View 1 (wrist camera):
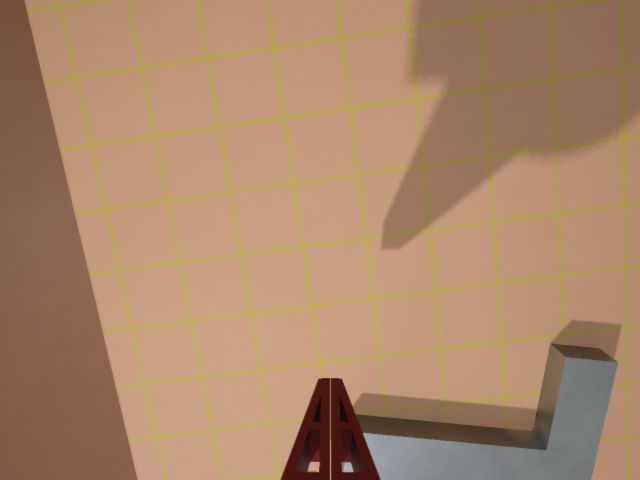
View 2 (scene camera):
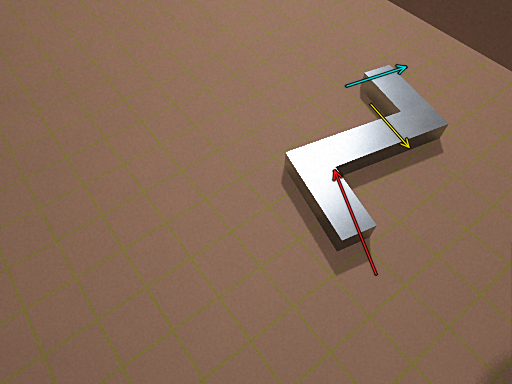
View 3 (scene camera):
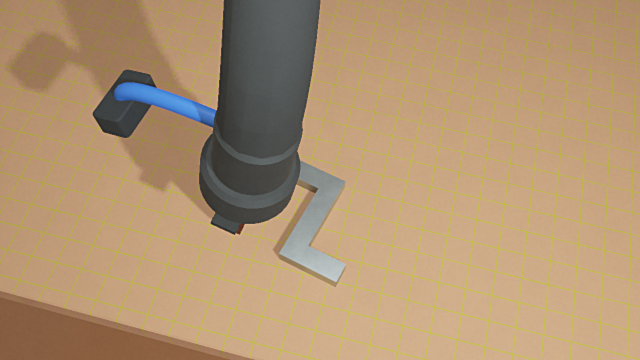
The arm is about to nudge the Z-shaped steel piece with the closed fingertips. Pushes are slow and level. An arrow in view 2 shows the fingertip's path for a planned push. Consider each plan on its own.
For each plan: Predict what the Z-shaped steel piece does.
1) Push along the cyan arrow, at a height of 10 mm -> It slides, and turns clockwise by about 20° (seen from above).
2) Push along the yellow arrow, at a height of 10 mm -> It slides, and turns clockwise by about 20° (seen from above).
